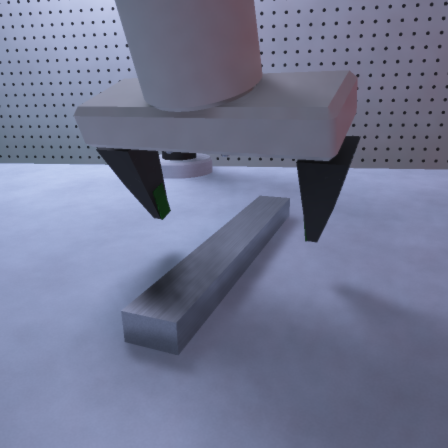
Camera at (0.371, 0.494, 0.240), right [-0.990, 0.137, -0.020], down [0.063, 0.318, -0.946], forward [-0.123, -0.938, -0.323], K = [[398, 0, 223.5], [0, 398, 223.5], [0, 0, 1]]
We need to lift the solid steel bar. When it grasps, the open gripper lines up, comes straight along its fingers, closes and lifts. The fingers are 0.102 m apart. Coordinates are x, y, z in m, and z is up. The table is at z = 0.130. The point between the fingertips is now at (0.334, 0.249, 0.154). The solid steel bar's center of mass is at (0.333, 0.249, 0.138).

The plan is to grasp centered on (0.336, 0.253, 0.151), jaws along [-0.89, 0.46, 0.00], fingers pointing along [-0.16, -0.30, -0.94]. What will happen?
The fingers miss it, and close on air.
